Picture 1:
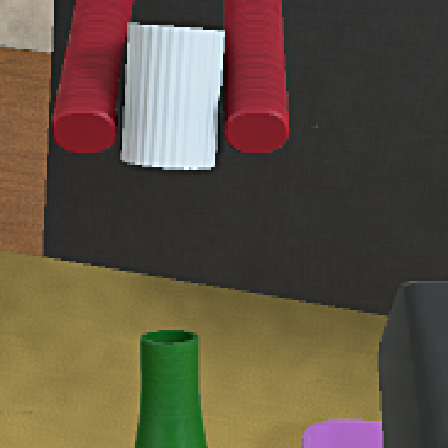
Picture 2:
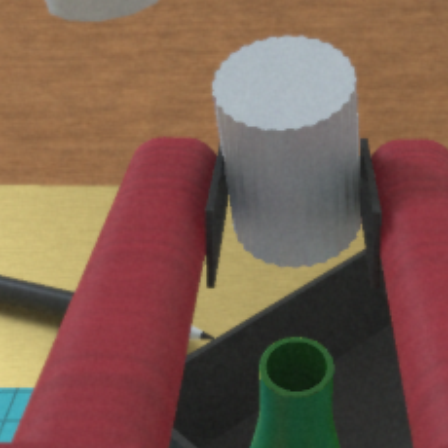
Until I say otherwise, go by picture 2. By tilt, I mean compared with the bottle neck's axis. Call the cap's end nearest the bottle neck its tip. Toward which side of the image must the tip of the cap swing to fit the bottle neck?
Left
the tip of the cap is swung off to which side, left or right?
right
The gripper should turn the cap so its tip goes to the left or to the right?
So the tip goes to the left.
